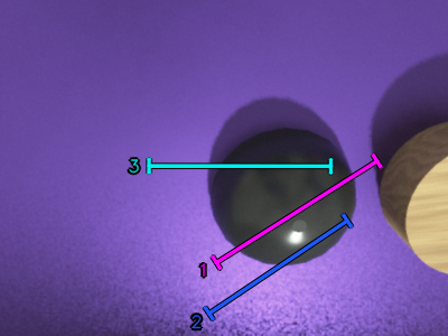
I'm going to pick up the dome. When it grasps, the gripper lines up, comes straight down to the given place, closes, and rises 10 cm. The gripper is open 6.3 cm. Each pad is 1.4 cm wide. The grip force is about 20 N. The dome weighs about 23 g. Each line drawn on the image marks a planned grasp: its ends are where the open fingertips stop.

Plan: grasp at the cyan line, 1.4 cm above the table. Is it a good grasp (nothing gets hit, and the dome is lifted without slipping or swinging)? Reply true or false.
false
